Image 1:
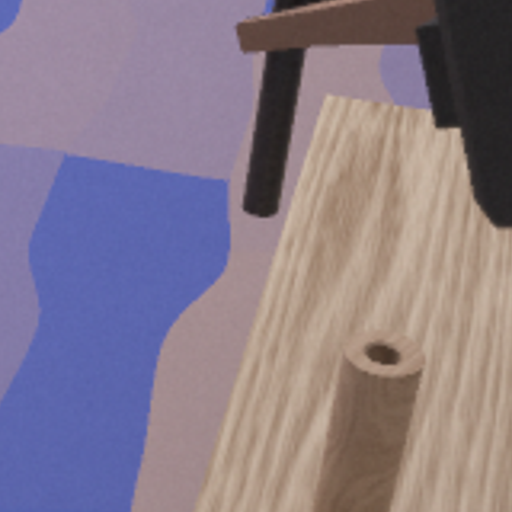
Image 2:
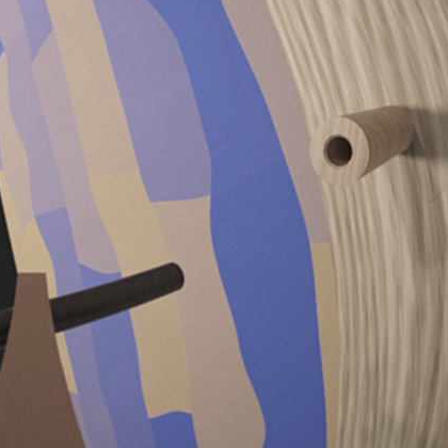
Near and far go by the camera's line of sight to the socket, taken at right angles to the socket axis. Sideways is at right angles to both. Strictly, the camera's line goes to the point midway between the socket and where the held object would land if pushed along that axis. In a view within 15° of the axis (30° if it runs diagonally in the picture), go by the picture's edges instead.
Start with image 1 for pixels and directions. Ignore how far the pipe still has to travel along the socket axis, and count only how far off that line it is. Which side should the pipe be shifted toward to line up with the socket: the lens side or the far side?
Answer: the far side
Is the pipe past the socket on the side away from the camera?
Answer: No
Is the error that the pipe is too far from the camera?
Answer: No
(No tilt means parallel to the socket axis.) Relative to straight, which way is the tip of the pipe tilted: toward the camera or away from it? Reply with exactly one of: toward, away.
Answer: toward
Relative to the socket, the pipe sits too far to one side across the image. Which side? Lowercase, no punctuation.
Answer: left
